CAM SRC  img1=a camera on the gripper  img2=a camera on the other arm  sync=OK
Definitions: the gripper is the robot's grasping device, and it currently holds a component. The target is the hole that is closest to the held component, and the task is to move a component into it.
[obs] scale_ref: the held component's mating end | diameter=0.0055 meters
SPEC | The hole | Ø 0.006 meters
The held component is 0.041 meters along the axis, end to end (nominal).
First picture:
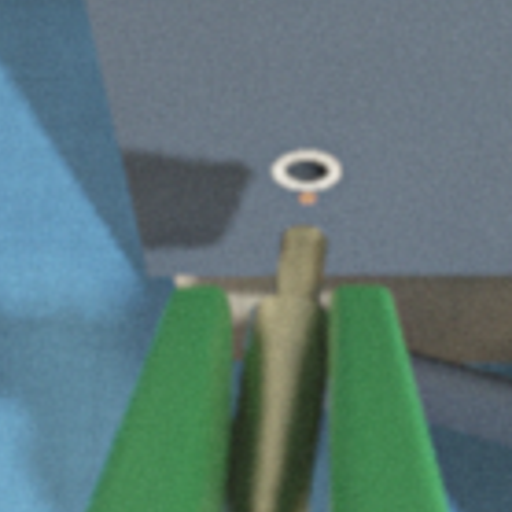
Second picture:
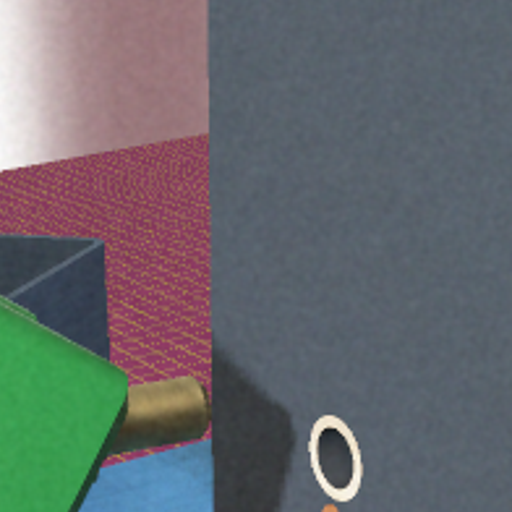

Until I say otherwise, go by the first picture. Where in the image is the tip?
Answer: (305, 233)

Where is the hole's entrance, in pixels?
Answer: (306, 171)

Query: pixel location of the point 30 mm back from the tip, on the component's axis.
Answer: (269, 474)

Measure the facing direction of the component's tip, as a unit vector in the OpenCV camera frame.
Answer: [0.14, -0.90, 0.42]

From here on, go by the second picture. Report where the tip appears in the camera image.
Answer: (202, 405)

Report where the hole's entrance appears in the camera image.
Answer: (335, 458)

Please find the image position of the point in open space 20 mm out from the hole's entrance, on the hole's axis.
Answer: (144, 510)

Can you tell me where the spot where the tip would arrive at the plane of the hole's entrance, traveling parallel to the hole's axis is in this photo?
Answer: (339, 372)

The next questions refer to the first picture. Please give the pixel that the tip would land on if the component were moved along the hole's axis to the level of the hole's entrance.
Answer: (306, 132)

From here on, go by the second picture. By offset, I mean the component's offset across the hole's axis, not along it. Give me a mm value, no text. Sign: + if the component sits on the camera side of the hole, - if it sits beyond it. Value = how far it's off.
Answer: 3.8

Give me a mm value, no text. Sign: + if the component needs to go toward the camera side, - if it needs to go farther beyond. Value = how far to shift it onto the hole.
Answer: -3.8

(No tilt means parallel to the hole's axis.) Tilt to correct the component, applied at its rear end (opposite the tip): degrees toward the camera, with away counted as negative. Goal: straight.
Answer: 6°

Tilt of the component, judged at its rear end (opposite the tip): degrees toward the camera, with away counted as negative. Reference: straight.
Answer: -6°

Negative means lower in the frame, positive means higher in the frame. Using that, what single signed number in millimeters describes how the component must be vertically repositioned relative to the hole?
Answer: -7.5 mm

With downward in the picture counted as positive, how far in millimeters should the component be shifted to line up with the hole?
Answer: +7.5 mm
